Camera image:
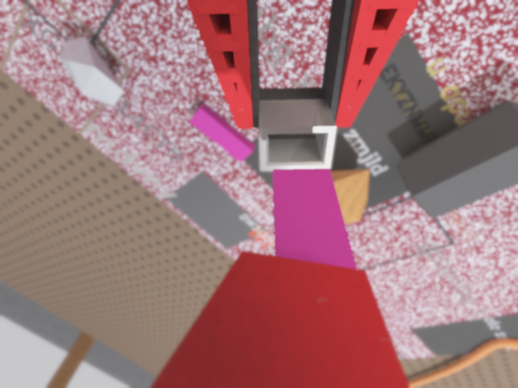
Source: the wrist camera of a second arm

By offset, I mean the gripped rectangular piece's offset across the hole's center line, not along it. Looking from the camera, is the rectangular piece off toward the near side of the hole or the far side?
Far side
